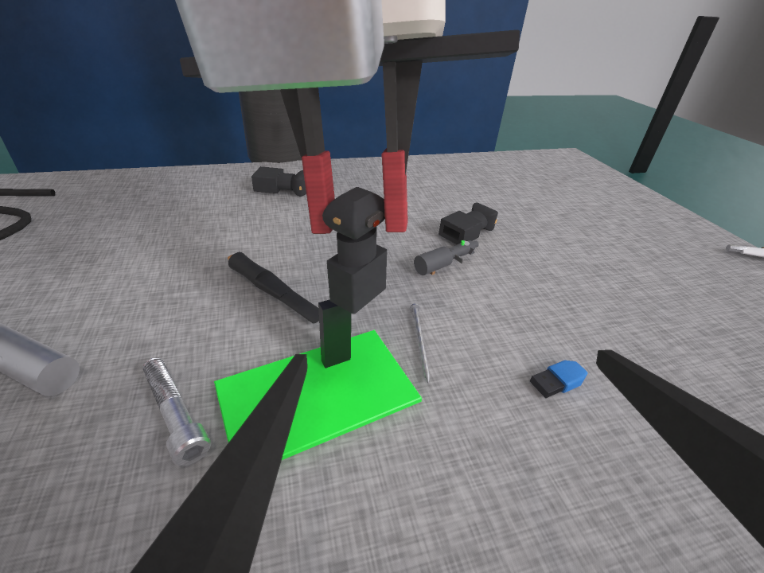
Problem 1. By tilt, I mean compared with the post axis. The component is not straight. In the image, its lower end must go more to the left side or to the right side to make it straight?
left
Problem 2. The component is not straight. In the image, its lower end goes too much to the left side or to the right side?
right
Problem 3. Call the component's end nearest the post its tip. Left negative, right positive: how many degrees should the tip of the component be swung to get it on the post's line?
-2.3°
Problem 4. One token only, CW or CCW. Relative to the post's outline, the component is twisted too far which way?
CCW
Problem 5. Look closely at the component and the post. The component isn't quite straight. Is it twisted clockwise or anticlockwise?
anticlockwise
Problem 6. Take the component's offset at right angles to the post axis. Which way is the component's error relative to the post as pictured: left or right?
Right
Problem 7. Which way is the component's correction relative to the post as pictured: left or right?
Left
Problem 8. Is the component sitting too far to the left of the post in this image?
No
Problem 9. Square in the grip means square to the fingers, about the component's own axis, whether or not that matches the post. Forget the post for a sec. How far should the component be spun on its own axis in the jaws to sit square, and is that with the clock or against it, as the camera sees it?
32.3 degrees against the clock
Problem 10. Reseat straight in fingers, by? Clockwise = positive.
-32.3°
